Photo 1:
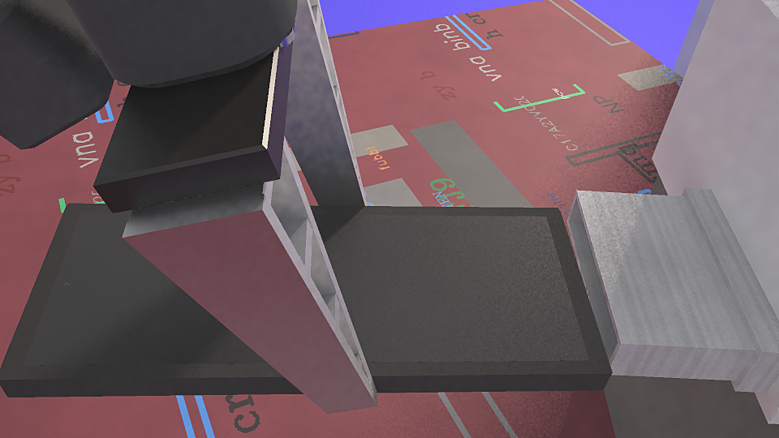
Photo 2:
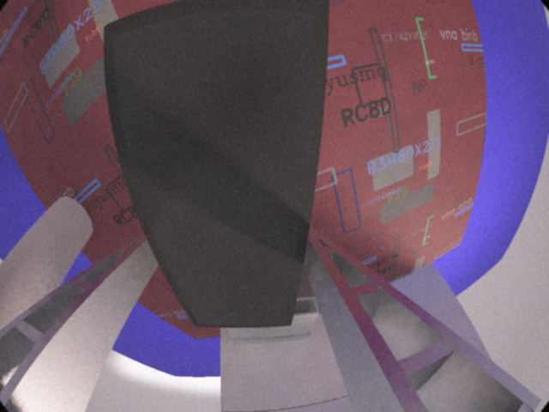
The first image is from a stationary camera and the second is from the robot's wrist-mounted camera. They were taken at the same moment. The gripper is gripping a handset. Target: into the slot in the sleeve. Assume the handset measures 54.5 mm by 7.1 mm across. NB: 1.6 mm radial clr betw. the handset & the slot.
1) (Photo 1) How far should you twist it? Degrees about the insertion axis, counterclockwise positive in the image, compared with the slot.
+2.2

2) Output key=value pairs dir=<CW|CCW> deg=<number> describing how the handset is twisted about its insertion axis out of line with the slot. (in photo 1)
dir=CW deg=2.2

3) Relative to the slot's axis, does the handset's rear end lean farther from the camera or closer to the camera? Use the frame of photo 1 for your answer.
closer

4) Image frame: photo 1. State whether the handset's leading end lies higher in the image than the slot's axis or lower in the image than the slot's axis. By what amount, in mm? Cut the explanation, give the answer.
lower, 4.6 mm

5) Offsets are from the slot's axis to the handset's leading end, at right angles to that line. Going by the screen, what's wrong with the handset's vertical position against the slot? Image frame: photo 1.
It's low

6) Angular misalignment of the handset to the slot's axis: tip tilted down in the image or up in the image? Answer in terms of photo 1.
up

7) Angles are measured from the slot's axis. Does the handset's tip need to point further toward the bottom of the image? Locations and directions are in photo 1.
Yes

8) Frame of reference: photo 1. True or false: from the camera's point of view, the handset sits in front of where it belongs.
True

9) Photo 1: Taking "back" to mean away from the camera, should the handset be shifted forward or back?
back
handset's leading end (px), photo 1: (581, 290)
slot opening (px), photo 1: (590, 274)
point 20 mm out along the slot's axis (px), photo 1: (523, 270)
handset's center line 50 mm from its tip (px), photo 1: (389, 290)
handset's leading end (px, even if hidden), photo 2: (242, 323)
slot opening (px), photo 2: (272, 308)
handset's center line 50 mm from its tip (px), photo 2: (230, 268)
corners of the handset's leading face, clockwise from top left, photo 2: (197, 317), (288, 316), (289, 325), (196, 325)
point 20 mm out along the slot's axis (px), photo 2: (275, 292)
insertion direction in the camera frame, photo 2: [-0.09, 0.83, 0.54]
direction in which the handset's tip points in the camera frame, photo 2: [-0.02, 0.83, 0.55]
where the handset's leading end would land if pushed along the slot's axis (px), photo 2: (242, 329)
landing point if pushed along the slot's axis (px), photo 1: (619, 292)

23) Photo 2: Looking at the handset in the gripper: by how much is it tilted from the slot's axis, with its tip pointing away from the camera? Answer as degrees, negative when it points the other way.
0.3

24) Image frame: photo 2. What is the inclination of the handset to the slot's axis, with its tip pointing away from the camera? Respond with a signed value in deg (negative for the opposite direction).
0.3

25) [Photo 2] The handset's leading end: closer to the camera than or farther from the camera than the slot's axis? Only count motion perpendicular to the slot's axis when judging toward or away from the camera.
closer

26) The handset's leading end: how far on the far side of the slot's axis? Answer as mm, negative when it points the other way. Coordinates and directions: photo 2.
-16.8
